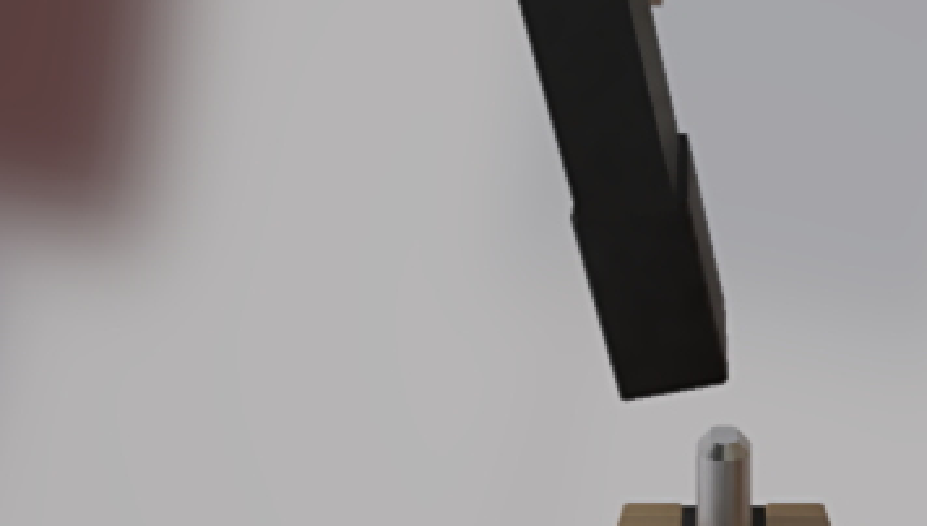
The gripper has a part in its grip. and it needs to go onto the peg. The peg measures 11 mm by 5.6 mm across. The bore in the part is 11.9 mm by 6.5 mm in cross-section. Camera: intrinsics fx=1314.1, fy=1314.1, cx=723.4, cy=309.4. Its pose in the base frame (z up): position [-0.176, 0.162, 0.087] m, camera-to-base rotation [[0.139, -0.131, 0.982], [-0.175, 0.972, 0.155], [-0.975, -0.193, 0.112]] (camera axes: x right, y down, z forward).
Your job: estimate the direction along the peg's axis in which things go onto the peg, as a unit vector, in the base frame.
[0.00, 0.98, -0.18]
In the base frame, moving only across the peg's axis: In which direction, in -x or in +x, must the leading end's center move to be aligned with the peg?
+x
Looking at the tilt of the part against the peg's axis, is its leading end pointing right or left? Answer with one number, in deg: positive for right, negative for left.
11
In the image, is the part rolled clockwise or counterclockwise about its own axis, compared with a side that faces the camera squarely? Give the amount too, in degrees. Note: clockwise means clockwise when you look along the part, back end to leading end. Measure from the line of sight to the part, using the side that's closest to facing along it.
8° clockwise
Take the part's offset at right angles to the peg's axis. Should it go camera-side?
No.
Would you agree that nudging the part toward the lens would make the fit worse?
Yes
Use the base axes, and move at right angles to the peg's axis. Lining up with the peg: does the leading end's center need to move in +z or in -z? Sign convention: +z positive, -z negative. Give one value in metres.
-0.003
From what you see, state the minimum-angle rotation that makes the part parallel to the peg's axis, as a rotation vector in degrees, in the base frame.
[8, 4, 22]
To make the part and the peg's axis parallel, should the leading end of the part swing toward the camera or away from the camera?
Toward
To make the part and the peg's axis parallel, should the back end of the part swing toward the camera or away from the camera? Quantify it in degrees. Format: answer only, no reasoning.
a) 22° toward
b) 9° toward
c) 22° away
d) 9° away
c
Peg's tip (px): (723, 434)
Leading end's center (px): (675, 350)
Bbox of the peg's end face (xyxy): [710, 425, 737, 443]
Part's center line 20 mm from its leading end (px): (628, 158)
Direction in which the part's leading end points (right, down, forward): [0.19, 0.86, 0.48]
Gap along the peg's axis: 0.010 m
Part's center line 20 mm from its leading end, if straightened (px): (674, 138)
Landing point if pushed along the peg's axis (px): (676, 455)
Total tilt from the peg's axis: 24°
